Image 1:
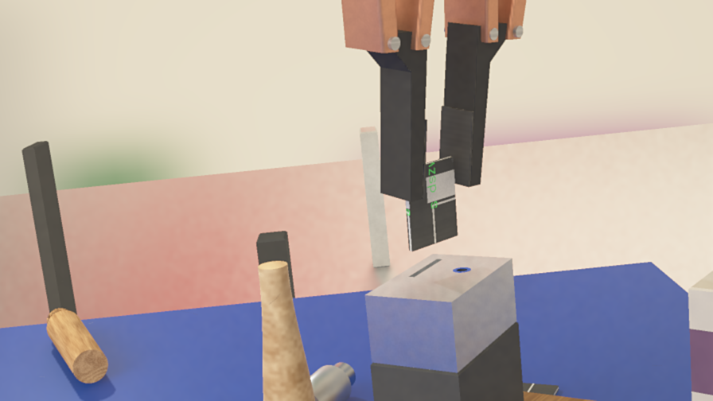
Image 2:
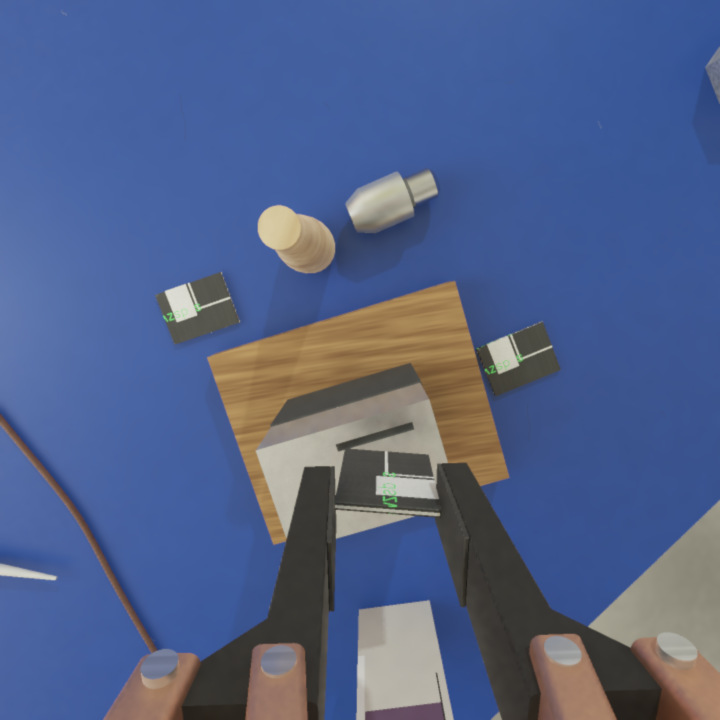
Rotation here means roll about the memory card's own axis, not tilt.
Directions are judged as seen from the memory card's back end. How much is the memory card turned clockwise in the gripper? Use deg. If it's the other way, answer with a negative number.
+4
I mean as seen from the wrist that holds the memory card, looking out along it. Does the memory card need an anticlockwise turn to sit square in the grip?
yes
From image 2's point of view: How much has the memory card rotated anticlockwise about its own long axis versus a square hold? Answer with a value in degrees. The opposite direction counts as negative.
-4
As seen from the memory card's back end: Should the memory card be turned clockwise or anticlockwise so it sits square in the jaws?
anticlockwise
